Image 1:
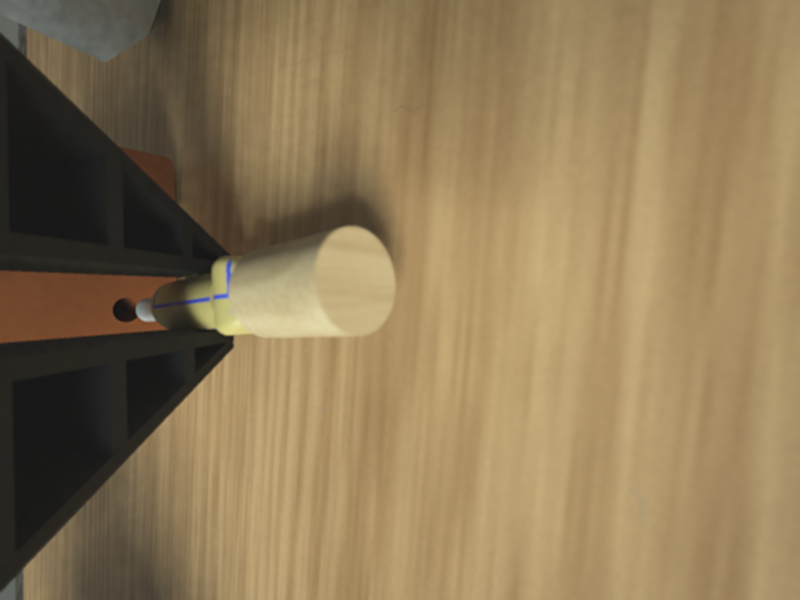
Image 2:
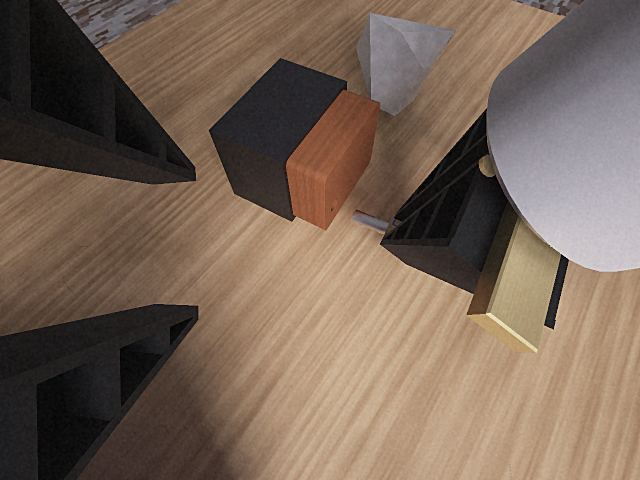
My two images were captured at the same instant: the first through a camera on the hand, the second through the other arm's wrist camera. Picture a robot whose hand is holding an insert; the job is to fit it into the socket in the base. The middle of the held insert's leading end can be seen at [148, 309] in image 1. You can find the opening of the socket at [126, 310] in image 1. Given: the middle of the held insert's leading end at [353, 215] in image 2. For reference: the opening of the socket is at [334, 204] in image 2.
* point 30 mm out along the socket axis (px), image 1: [175, 310]
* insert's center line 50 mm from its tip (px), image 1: [259, 294]
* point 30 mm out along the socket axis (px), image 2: [395, 232]
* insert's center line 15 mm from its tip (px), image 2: [384, 227]
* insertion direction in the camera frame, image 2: [-0.87, -0.43, 0.24]
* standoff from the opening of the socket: 0.010 m
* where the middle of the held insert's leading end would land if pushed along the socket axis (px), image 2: [334, 206]
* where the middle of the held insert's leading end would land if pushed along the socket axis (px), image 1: [133, 309]
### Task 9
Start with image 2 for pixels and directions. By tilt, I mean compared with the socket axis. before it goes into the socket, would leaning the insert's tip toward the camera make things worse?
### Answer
yes
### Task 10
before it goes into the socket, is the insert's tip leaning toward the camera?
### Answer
yes
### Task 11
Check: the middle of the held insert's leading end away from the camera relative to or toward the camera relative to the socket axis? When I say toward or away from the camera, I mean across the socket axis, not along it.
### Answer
away
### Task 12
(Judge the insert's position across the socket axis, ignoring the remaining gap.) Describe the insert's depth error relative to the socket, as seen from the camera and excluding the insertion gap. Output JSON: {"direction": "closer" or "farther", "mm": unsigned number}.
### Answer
{"direction": "farther", "mm": 1}
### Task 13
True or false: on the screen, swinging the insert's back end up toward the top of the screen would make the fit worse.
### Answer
True
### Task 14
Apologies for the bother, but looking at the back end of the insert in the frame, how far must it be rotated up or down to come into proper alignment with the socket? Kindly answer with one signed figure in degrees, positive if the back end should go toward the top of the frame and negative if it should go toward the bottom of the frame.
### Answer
-3°
